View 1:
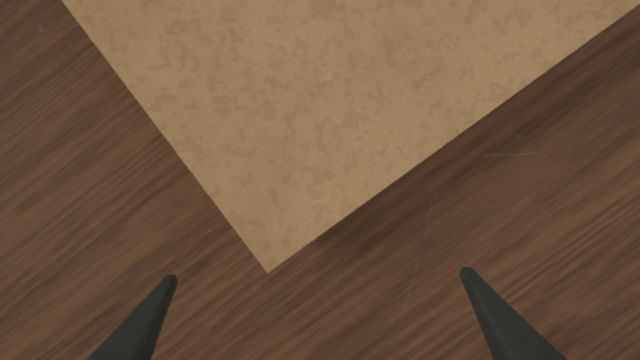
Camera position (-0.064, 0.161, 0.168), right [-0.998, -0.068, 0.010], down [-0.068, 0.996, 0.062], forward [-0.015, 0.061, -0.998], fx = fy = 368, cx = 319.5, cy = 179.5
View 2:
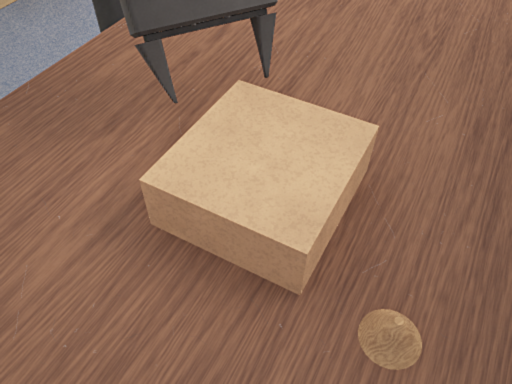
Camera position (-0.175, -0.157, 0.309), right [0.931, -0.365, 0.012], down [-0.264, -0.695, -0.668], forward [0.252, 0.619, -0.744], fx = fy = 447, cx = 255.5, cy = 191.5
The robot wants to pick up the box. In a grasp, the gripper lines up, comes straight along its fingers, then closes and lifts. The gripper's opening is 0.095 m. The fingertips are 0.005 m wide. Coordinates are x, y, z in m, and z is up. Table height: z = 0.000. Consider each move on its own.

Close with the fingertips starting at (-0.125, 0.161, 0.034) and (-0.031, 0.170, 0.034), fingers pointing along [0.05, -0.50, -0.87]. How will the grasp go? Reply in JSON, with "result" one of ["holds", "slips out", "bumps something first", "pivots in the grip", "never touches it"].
{"result": "bumps something first"}

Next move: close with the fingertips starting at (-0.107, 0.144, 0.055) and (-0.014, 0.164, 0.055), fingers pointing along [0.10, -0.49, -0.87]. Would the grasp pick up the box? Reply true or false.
false
